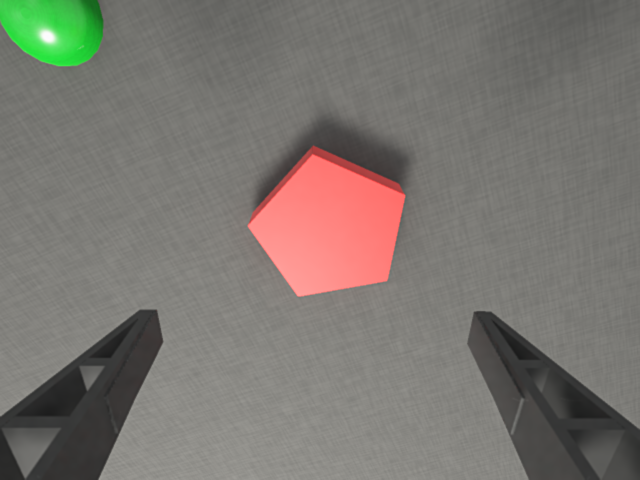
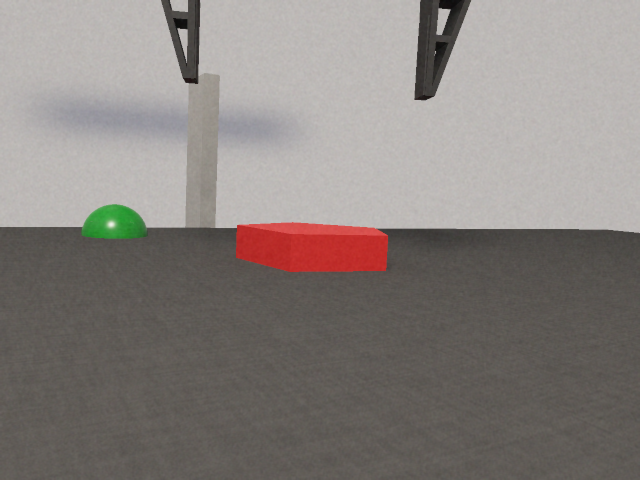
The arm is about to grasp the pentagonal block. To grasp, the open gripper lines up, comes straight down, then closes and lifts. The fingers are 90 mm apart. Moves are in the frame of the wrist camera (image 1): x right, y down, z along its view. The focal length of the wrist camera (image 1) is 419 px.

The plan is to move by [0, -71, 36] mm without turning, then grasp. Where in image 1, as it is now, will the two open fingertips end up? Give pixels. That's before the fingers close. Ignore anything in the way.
[197, 117] and [436, 120]

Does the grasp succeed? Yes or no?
No
